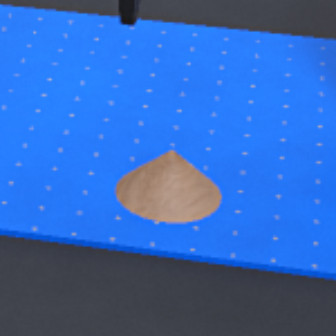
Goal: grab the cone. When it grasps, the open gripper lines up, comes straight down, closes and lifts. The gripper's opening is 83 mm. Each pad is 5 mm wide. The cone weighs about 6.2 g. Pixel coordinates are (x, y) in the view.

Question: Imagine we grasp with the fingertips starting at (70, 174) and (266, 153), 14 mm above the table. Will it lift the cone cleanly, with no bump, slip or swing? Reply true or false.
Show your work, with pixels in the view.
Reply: Way in: clear.
The fingers overlap it by 5 mm from their tips.
They meet a corner or a slope.
That's too steep for friction to hold.
Answer: false
